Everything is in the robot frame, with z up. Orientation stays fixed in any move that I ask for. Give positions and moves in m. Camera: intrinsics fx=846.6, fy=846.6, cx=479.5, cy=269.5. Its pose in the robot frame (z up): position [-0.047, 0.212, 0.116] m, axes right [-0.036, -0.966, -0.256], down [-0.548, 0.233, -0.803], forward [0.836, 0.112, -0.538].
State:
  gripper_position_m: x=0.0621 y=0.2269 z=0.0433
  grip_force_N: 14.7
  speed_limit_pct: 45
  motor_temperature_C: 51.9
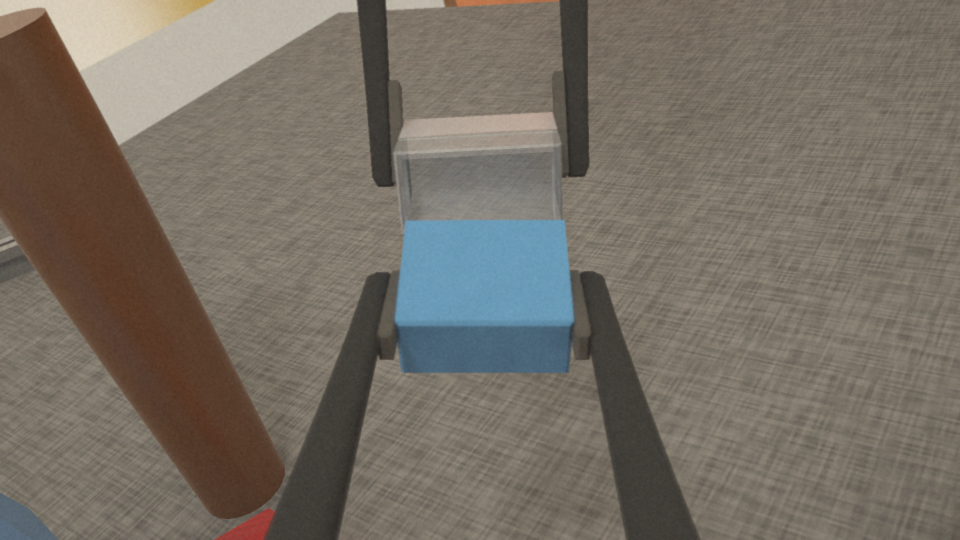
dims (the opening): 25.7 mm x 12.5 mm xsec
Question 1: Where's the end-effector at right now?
x=0.0621 y=0.2269 z=0.0433

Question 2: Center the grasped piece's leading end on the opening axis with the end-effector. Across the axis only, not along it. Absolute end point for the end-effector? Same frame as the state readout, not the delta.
x=0.0630 y=0.2266 z=0.0482
